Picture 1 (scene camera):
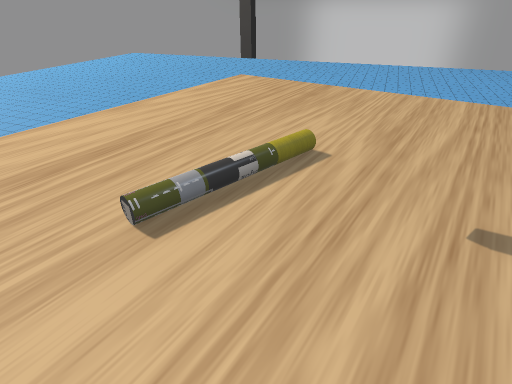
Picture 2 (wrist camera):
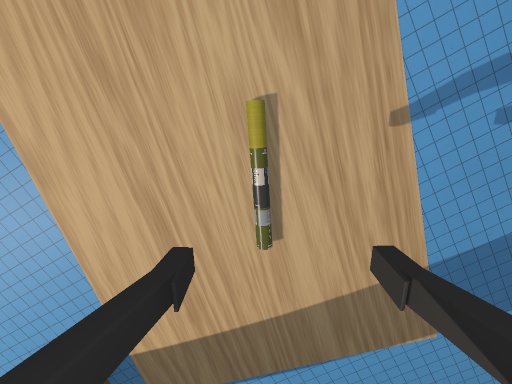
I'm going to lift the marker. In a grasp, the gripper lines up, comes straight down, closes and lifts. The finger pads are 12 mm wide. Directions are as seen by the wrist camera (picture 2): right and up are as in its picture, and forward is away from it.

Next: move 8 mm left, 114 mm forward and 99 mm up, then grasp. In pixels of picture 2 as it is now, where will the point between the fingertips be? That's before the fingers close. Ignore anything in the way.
[260, 112]

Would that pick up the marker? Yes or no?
Yes

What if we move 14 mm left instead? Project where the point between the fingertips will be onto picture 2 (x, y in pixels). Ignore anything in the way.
[250, 258]

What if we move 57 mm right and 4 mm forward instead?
[408, 256]

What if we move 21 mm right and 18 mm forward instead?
[320, 249]
